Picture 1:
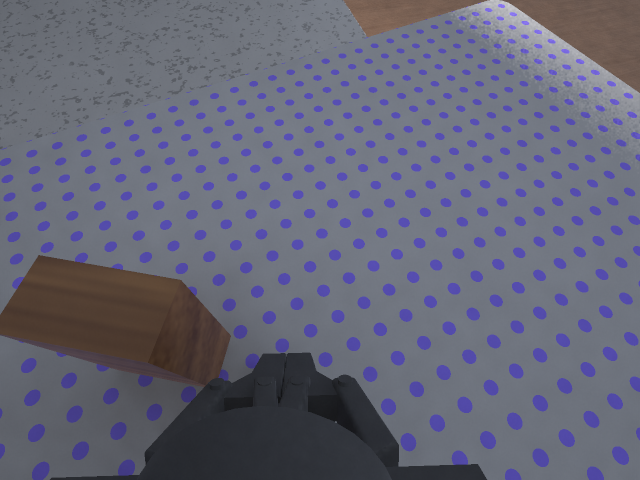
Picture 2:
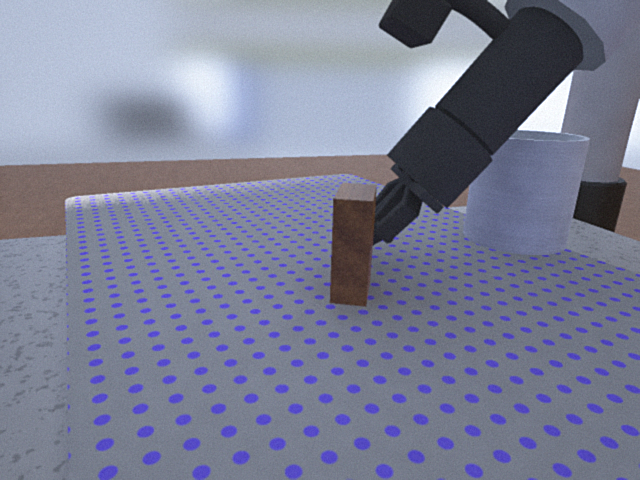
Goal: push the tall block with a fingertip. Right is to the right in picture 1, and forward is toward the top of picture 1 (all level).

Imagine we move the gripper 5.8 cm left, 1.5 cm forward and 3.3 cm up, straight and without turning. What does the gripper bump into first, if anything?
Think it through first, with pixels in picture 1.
Path of the gripper's tip: [287, 364] to [101, 298]
Height above the table: 1.0 cm to 4.3 cm
After 0.7 cm, a finger hits the tall block at [186, 377].
Answer: The tall block

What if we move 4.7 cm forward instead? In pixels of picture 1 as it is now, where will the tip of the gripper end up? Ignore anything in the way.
[291, 254]

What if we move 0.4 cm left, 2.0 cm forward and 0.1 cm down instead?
[280, 314]
